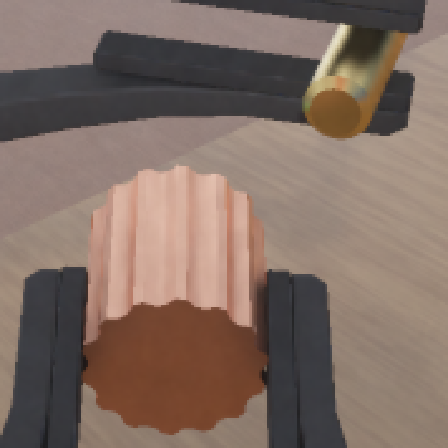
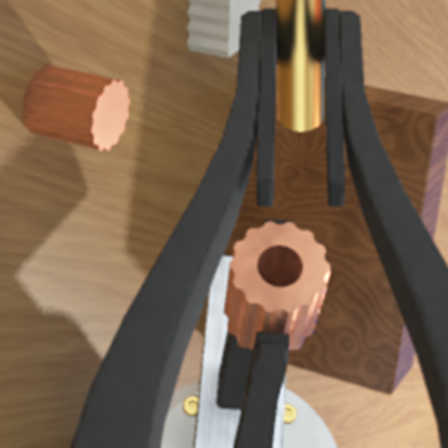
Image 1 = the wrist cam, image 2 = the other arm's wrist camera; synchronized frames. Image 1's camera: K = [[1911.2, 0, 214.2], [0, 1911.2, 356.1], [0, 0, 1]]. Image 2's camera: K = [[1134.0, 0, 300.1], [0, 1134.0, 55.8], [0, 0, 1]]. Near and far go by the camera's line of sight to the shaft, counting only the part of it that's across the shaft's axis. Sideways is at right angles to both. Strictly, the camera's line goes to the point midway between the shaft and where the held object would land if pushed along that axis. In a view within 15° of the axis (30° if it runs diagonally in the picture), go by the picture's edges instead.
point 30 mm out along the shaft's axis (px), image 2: [300, 251]
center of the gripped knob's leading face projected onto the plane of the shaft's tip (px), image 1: [238, 122]
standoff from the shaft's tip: 0.023 m
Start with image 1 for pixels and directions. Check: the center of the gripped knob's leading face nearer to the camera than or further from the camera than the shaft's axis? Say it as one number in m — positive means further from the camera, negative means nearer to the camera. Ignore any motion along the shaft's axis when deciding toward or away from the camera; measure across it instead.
+0.006
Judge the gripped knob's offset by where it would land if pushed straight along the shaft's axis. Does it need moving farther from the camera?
No.
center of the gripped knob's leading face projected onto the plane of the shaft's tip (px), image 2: [278, 163]
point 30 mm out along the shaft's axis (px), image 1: [262, 267]
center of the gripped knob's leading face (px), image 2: [280, 266]
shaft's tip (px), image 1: [335, 112]
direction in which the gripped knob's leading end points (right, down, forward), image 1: [0.00, -0.69, 0.73]
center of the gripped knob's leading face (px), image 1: [176, 234]
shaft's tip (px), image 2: [300, 120]
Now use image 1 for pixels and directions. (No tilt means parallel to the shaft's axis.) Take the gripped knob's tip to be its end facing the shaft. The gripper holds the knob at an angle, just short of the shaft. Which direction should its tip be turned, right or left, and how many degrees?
Right, 17 degrees
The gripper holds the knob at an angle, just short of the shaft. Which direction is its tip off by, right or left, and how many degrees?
Left, 17 degrees
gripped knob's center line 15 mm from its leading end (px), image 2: [271, 304]
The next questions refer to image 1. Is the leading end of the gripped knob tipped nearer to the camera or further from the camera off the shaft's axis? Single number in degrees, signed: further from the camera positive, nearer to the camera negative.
-1
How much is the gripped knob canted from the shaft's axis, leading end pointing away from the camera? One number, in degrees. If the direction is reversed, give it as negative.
-1
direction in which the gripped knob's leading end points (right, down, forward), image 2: [0.11, -0.59, -0.80]
